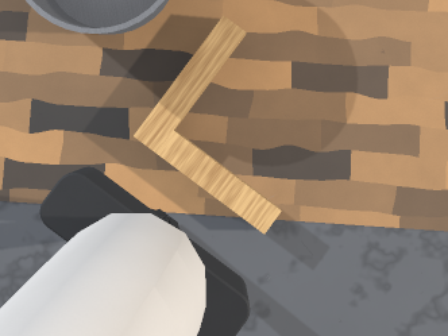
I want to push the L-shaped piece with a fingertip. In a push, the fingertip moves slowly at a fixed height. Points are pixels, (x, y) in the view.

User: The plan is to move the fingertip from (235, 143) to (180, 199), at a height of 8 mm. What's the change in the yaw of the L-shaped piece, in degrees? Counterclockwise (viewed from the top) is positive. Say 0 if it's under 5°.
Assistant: -20
